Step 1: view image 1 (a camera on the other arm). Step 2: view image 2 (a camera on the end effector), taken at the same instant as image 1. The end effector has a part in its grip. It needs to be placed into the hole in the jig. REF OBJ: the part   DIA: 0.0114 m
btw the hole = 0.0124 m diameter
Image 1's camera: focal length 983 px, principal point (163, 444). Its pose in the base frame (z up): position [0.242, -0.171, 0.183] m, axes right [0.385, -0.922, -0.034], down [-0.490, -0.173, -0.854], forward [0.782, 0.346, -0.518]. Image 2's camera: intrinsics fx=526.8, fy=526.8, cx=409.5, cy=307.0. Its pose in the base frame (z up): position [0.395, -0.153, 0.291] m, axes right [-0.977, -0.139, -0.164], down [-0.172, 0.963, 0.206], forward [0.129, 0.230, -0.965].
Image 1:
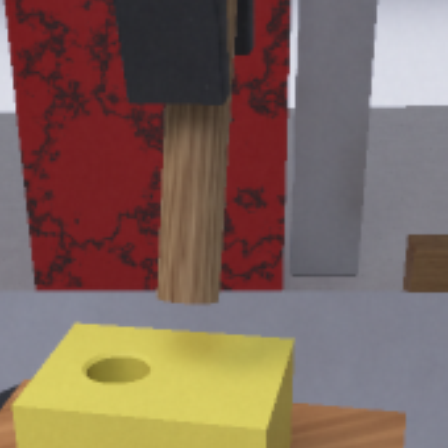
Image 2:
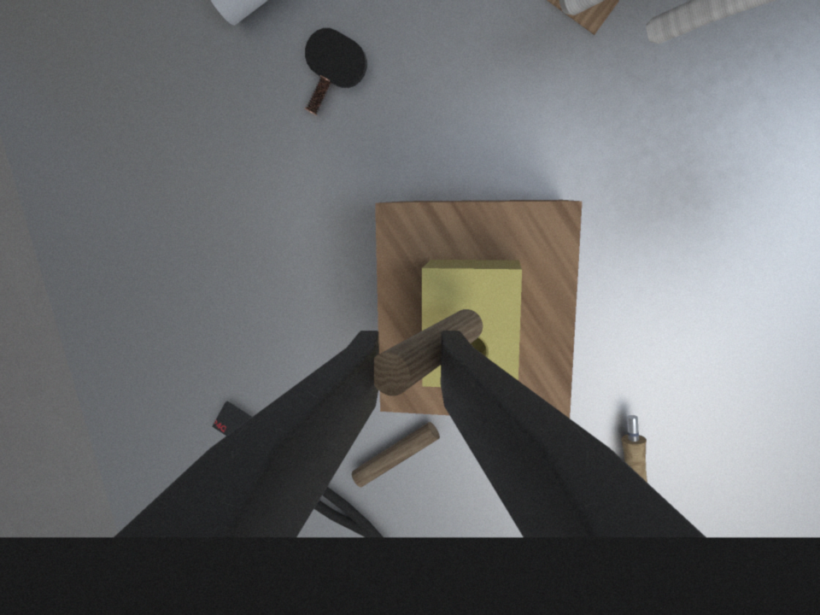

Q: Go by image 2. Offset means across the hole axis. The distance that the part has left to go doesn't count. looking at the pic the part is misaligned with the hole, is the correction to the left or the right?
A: to the right

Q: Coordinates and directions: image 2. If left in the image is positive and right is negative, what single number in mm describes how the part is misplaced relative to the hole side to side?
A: +3.0 mm

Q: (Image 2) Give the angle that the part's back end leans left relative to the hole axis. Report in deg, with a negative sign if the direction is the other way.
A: 16

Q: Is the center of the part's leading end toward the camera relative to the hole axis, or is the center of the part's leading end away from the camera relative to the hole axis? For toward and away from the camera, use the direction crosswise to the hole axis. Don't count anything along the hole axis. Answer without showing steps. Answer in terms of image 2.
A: Toward

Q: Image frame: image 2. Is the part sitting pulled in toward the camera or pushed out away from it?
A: Pulled in toward the camera, 13.8 mm.
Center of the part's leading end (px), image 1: (187, 299)
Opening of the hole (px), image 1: (118, 367)
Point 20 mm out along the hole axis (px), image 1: (112, 269)
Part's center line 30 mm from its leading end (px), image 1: (196, 127)
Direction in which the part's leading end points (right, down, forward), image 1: [-0.05, 0.96, 0.28]
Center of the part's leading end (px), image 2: (467, 325)
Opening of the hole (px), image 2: (470, 351)
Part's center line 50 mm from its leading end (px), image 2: (404, 364)
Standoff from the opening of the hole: 14.9 mm
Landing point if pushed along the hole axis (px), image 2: (469, 315)
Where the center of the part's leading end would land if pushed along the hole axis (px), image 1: (189, 372)
